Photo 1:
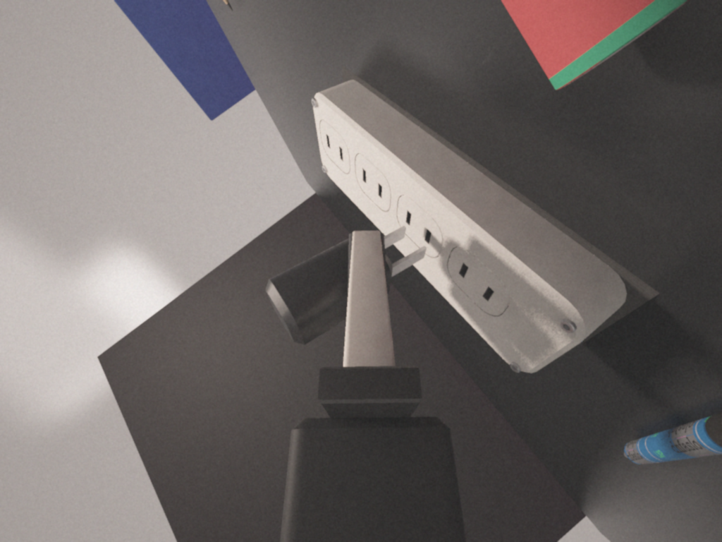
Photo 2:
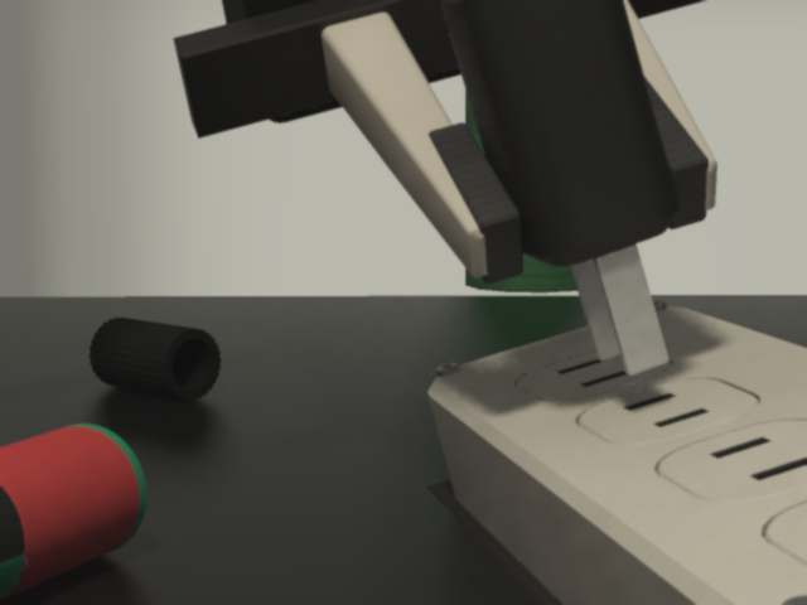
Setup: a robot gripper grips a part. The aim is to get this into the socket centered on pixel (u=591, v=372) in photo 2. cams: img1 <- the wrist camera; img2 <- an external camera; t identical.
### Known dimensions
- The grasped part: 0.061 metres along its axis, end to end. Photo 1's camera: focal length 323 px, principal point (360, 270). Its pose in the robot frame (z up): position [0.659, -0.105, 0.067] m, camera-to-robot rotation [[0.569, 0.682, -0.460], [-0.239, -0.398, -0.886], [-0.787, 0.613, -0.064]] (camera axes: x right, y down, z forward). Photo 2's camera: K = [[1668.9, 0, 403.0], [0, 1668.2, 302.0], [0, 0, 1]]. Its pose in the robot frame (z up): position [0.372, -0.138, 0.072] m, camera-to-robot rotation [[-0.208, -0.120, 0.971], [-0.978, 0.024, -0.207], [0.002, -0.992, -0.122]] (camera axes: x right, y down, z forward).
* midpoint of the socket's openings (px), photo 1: (475, 282)
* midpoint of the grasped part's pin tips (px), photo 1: (414, 241)
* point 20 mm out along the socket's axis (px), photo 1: (435, 309)
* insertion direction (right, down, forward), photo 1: [0.82, -0.49, 0.29]
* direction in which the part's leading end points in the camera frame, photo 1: [0.83, -0.46, 0.32]
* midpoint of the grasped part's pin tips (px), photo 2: (633, 361)
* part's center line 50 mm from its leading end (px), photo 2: (539, 34)
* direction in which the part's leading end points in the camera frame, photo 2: [0.29, 0.94, 0.18]
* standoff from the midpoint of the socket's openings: 6.8 mm
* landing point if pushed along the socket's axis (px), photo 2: (643, 405)
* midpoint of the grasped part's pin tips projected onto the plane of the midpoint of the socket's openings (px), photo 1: (427, 233)

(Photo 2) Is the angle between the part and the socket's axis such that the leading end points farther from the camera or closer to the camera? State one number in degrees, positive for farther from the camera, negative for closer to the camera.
1.0

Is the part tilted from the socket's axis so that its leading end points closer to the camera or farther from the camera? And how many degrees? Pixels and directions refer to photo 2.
farther, 1.0°

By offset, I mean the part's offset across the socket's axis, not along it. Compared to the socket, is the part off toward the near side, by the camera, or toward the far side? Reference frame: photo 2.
Toward the near side, 27.0 mm.

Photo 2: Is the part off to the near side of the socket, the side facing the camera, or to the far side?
near

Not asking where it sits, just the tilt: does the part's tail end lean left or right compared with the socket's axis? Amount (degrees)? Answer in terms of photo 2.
left, 2.4°

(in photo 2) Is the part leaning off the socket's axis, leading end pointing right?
yes

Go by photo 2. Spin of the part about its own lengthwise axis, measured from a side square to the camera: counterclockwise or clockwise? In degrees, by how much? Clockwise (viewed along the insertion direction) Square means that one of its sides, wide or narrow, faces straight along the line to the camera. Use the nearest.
counterclockwise, 16.5°

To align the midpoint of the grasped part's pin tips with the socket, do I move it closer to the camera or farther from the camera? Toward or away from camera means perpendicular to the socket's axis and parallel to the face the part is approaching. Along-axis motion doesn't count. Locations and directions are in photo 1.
closer
